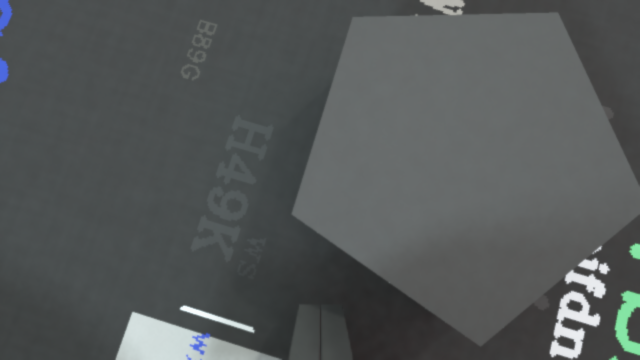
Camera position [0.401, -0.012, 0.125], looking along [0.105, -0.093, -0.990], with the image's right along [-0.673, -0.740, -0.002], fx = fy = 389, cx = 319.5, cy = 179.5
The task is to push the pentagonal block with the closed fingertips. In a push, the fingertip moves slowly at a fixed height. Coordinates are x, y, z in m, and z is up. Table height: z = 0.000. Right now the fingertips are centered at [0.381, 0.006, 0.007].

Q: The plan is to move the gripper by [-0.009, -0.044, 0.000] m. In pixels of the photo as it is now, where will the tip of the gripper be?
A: [451, 250]

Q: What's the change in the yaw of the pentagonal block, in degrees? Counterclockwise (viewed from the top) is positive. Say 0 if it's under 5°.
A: 25
